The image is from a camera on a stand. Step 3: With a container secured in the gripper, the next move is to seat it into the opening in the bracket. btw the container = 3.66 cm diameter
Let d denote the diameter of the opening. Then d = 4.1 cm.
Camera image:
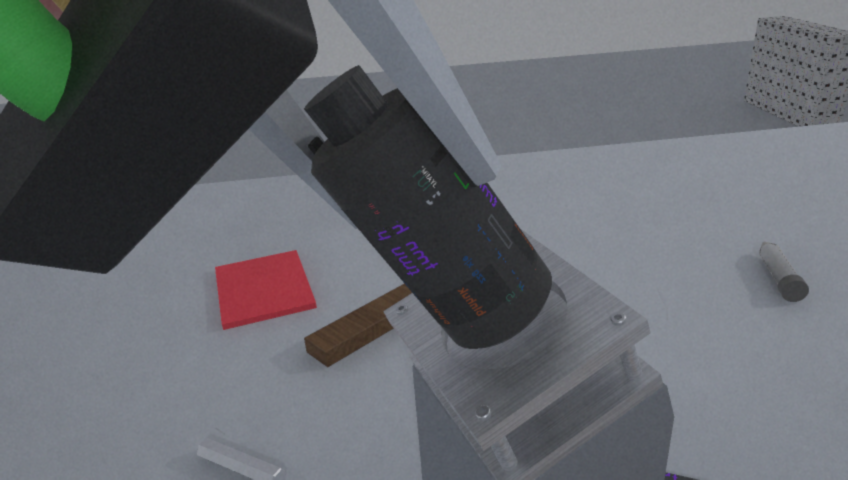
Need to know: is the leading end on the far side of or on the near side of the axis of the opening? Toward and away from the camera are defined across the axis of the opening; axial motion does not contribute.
near side
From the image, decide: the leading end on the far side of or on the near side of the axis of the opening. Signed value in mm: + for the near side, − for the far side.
0.8
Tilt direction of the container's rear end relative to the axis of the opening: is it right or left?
left
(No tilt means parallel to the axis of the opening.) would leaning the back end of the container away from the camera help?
no
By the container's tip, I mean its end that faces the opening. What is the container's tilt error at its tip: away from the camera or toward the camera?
The tip is off by 9° toward the camera.
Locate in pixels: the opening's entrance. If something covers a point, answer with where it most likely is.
(502, 317)
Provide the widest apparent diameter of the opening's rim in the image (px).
131 px
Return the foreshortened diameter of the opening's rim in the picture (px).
89 px
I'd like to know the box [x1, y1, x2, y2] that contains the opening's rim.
[441, 272, 567, 368]
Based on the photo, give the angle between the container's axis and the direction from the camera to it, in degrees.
58 deg
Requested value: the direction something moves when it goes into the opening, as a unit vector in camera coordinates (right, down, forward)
[0.36, 0.75, 0.55]
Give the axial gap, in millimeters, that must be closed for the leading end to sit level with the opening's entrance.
4.5 mm
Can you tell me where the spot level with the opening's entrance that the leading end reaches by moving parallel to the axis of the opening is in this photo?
(507, 317)
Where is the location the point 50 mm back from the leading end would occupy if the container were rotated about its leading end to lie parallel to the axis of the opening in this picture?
(447, 175)
